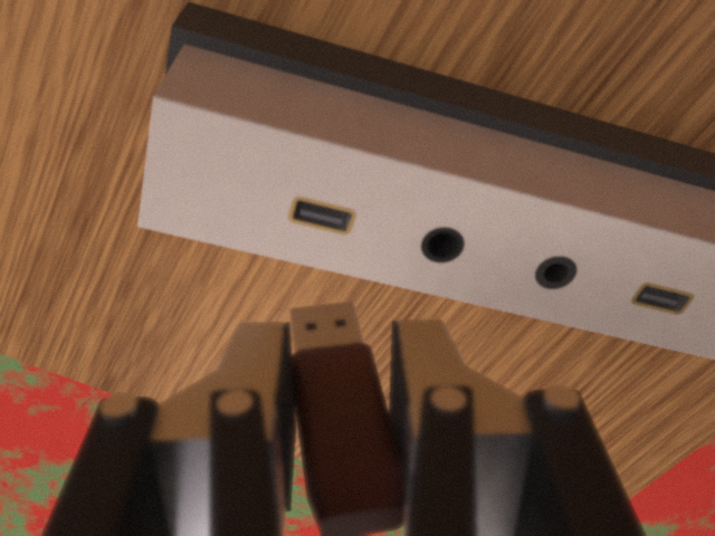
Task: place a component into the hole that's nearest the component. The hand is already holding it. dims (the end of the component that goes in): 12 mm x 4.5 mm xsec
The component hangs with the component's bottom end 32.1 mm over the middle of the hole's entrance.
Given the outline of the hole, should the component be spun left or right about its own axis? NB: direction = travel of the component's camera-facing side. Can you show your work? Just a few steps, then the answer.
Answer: Across its tip, its midline runs from (289, 316) to (353, 309)
Matched to the hole, that would run from (290, 309) to (352, 315)
So it's rolled about 16° left
Answer: right
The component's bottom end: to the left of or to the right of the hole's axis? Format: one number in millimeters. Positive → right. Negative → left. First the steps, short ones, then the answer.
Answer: Tip at (321, 312), hole at (322, 216)
Gap along the axis ≈ 32.1 mm
Pushed straight in, it lands at (327, 220)
Its miss has a component of 5.5 px right
Scale that way ≈ 4.46 px/mm
Offset = 5.5 / 4.46 = 1.2 mm
Answer: 1.2
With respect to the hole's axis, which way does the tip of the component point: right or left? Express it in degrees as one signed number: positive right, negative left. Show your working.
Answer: Tip at (321, 312)
30 mm back along its center line: (347, 443)
If it were straight, that would be at (314, 440)
The difference has a component of 33.4 px right
At about 6.54 px/mm, that's 33.4 / 6.54 = 5.1 mm
Its tail end leans asin(5.1 / 30) = 10° that way, so its tip points left
Answer: -10
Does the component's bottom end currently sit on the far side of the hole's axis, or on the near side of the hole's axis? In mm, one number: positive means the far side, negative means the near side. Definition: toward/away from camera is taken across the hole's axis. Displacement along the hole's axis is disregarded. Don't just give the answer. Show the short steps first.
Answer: Tip at (321, 312), hole at (322, 216)
Gap along the axis ≈ 32.1 mm
Pushed straight in, it lands at (327, 220)
Its miss has a component of 3.9 px to the far side
Scale that way ≈ 3.77 px/mm
Offset = 3.9 / 3.77 = 1.0 mm
Answer: 1.0
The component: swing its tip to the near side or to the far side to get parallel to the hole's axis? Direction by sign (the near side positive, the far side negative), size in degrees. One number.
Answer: -2
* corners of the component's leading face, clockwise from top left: (289, 307), (353, 300), (353, 318), (290, 325)
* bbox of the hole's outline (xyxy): [291, 199, 352, 231]
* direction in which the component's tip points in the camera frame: [-0.17, -0.62, 0.77]
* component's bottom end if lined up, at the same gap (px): (315, 308)
